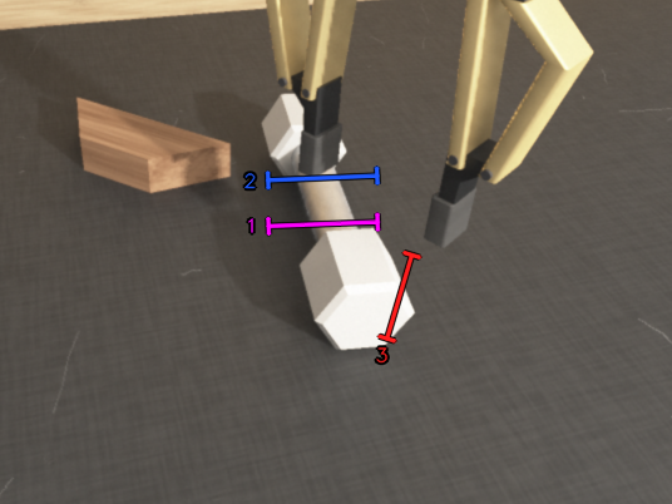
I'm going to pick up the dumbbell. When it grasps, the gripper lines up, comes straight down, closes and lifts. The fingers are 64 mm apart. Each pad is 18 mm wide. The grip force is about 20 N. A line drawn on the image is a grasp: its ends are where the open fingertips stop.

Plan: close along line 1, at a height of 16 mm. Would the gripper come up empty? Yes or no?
No
